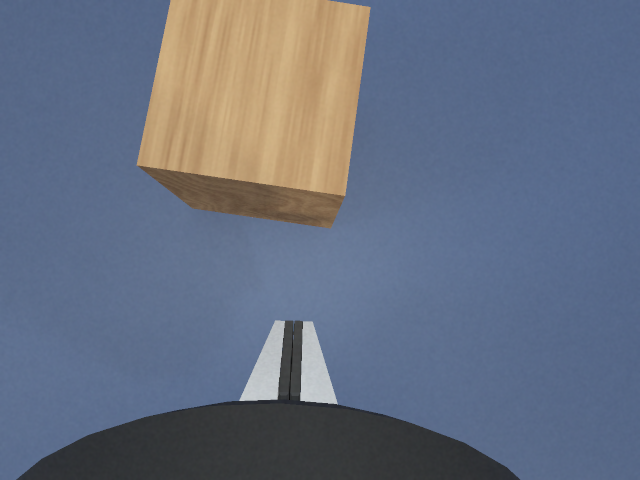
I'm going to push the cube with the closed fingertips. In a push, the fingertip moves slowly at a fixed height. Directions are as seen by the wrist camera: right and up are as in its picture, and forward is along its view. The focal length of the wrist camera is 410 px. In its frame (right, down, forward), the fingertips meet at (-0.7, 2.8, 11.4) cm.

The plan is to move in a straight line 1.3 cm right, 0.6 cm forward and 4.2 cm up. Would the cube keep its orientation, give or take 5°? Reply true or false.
false

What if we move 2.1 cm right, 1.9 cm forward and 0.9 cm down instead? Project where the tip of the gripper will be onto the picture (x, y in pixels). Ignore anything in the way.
(360, 354)

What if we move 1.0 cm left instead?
(259, 340)
